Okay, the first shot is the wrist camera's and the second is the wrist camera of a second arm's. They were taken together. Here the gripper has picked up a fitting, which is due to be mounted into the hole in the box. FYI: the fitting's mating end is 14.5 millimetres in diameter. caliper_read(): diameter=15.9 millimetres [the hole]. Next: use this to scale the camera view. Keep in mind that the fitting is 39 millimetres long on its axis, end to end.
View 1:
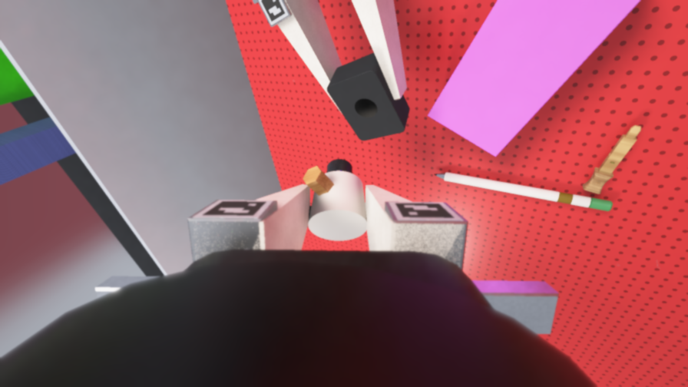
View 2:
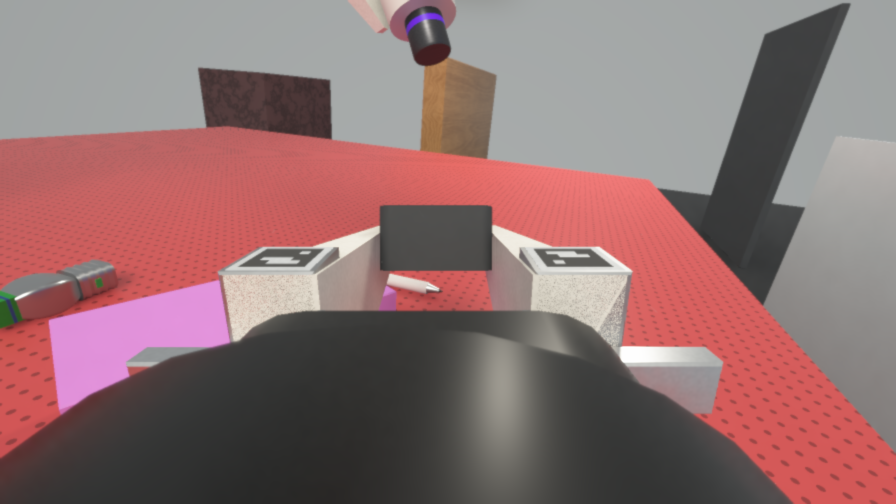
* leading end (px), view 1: [339, 167]
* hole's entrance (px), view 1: [365, 108]
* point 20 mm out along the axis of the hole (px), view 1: [358, 128]
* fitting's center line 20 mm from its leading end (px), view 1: [338, 195]
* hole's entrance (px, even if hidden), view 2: [436, 210]
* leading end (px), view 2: [432, 55]
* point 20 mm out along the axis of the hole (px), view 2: [436, 158]
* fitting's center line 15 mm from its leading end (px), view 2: [422, 17]
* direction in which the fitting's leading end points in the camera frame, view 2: [0.26, 0.96, -0.06]
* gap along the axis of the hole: 57 mm
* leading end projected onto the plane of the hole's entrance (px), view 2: [433, 209]
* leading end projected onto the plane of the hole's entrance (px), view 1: [364, 102]

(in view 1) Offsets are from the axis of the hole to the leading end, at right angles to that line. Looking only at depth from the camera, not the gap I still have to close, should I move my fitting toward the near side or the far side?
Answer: Toward the far side.

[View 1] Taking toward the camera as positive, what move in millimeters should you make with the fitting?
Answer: -4 mm

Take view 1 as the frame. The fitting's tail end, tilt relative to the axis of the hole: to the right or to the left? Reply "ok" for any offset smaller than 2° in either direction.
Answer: right

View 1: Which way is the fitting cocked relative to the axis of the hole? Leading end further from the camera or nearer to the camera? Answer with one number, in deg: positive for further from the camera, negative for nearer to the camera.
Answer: 7

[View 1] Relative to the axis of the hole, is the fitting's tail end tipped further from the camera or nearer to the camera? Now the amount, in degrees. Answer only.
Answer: nearer, 7°

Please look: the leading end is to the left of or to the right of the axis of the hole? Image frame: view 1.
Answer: left

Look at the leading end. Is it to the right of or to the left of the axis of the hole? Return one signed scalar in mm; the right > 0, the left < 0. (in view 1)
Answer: -3

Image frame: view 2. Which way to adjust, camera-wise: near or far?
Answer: Far.

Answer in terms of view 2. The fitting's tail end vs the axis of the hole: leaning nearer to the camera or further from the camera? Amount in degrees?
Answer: further, 6°

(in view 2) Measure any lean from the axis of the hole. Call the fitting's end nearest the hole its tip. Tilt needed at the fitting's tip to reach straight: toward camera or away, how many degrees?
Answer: Away, 6°
